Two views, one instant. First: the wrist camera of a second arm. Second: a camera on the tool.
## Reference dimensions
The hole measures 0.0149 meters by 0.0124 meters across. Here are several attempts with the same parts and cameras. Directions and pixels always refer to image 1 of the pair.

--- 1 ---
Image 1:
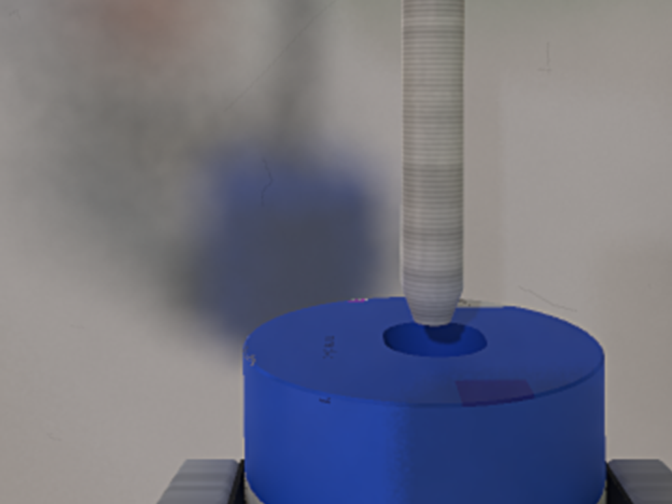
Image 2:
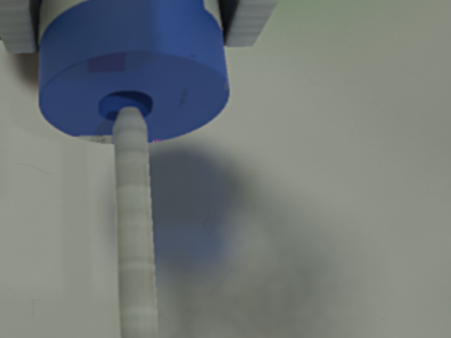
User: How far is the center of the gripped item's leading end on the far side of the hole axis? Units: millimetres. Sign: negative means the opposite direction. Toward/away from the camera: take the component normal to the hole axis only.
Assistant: -2.9
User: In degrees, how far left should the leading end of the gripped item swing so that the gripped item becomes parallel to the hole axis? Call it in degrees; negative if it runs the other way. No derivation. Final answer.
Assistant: -1
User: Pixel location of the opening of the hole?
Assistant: [434, 337]
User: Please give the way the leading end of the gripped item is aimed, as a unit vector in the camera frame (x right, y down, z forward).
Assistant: [0.00, 1.00, 0.03]

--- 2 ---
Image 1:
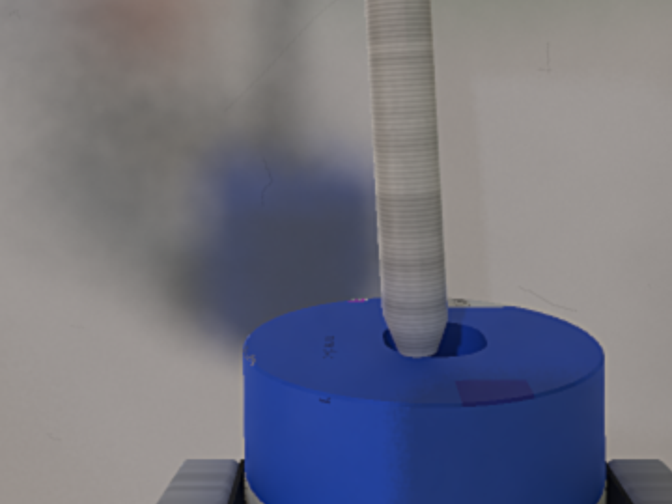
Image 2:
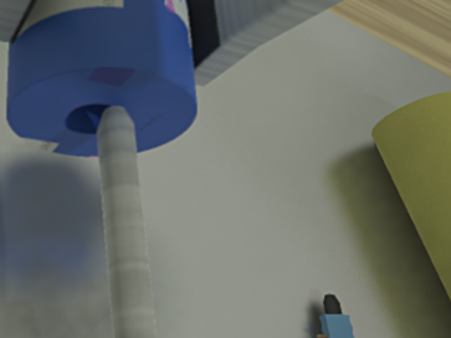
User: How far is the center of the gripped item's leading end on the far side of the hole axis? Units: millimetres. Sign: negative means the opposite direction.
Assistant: -5.4
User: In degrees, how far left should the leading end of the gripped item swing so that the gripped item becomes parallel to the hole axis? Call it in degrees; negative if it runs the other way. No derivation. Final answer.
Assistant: 3
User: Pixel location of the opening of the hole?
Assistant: [434, 337]
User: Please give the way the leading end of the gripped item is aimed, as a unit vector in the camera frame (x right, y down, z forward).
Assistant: [0.06, 1.00, 0.03]
